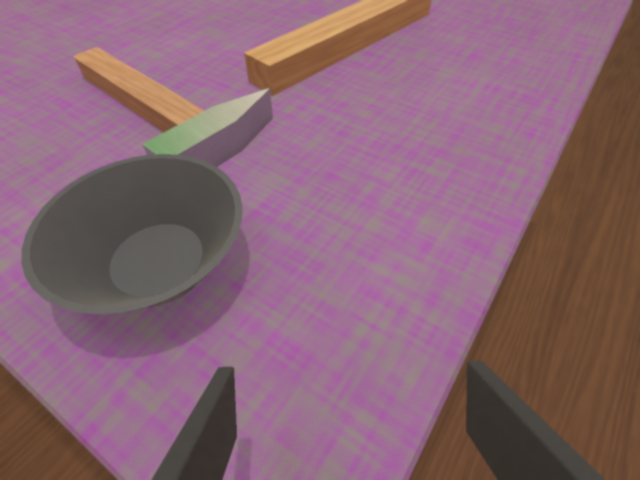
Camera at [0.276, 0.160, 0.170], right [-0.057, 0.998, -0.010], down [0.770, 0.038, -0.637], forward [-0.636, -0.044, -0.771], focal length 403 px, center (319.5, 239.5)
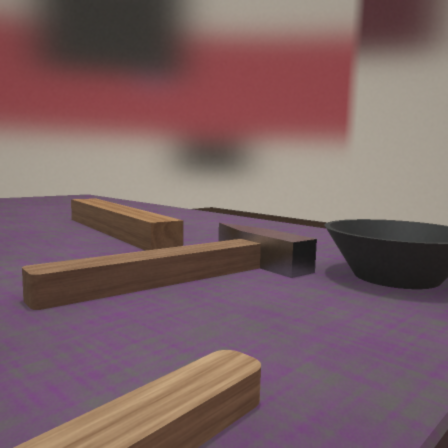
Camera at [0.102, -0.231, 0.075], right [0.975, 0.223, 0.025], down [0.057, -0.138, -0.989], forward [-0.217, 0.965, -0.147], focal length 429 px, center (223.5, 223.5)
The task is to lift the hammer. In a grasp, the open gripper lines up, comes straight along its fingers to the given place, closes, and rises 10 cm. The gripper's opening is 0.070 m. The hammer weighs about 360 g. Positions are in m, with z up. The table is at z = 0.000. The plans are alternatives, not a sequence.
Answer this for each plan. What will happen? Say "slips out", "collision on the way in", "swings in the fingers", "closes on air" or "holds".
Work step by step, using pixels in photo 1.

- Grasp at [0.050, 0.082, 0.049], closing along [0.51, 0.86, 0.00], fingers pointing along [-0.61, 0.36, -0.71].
Open fingertips: [171, 58] and [257, 90]
Their height above the table: 0.049 m
Way in: clear.
Between the pads: nothing. They close 0.024 m to the side of it.
Answer: closes on air

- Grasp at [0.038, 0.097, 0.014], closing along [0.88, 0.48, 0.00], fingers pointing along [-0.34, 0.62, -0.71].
Open fingertips: [232, 89] and [266, 141]
Their height above the table: 0.014 m
Way in: clear.
The fingers overlap it by 0.025 m from their tips.
Width at the pads: 0.030 m
Once gripped, the pads press on it about 10° from head-on.
Weight: about 360 g
Center of mass: [201, 134]
The pads can hold that.
Answer: holds
